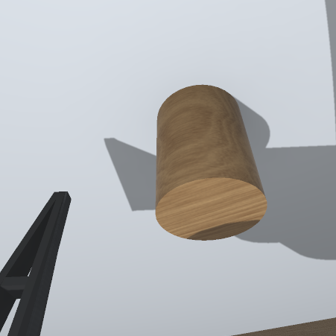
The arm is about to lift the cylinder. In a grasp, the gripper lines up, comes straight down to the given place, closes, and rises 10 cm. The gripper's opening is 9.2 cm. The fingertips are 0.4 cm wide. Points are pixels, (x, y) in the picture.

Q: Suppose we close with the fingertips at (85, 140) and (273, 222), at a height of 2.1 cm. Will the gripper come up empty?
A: Yes
